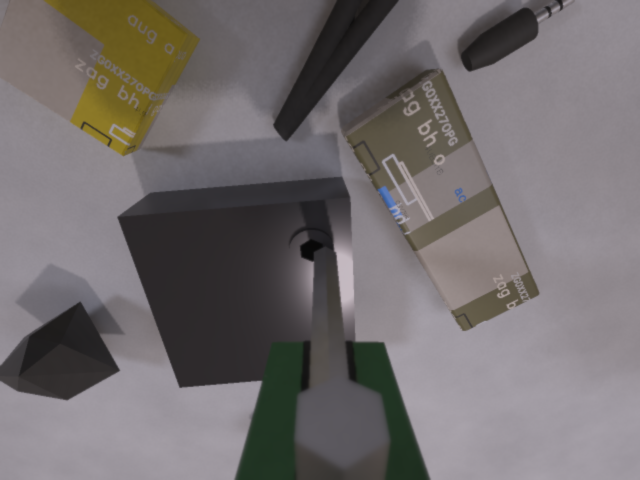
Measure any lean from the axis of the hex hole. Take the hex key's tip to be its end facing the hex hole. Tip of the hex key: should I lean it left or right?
Left.
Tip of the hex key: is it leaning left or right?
Right.
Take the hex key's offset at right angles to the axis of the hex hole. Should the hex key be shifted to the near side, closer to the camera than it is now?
Yes
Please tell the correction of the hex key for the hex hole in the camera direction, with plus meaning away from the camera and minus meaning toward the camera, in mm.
-2 mm
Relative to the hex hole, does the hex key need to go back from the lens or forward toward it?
Forward toward the lens, 2 mm.
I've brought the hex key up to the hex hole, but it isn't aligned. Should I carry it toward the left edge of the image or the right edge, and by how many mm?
The left edge, 4 mm
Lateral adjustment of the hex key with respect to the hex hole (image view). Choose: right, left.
Left
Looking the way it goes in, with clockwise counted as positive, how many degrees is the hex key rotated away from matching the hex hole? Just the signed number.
+4
